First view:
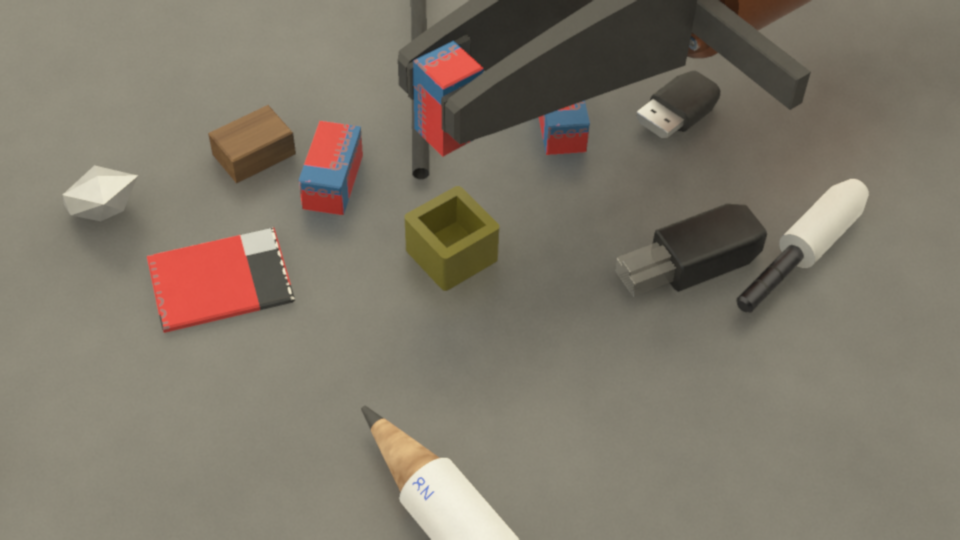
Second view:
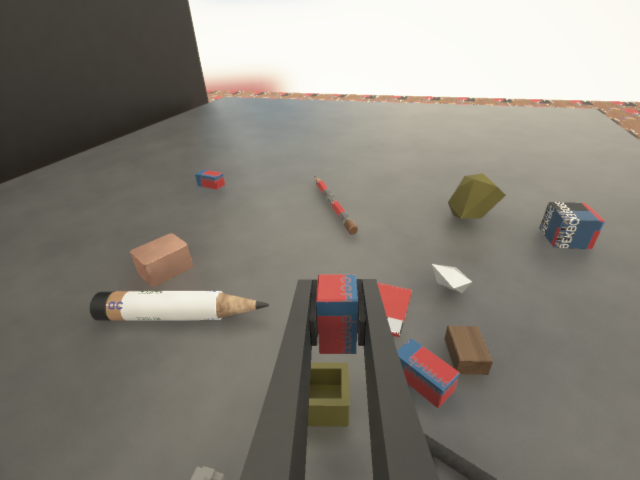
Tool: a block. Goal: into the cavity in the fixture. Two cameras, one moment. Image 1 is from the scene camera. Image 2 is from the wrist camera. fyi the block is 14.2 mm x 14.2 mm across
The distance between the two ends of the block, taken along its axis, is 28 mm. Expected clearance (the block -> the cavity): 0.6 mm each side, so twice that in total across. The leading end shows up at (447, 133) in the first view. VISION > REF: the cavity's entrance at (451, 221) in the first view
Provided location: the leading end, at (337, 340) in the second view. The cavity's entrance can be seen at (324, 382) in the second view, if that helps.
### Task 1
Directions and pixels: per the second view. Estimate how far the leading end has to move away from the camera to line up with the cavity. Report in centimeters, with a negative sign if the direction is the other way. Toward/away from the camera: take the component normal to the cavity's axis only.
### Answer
+0.32
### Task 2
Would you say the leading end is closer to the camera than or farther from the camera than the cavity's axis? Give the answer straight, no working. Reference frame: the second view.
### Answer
Closer
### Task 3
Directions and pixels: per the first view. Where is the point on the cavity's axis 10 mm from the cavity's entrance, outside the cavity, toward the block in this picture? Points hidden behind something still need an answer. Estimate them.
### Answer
(451, 200)
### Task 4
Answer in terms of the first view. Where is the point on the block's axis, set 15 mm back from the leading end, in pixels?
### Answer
(448, 97)
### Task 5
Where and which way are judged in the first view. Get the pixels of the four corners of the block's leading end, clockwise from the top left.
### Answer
(416, 130), (452, 112), (478, 137), (443, 156)
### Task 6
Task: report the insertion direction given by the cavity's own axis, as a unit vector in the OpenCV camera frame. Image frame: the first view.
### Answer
[-0.02, 0.62, 0.78]
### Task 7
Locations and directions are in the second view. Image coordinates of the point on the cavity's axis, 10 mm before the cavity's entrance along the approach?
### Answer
(324, 369)
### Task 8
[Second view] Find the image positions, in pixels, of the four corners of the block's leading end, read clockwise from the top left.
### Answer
(321, 327), (353, 327), (354, 353), (320, 353)
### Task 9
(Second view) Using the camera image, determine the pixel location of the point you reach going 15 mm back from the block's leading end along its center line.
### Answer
(337, 313)
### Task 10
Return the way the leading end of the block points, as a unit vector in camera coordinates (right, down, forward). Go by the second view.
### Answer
[0.04, 0.83, 0.55]
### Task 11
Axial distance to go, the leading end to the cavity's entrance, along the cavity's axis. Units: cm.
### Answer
3.24 cm
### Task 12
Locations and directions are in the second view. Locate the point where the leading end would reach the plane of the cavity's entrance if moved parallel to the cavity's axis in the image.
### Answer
(338, 388)
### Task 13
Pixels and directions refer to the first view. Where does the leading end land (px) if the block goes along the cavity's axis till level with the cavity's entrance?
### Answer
(447, 205)
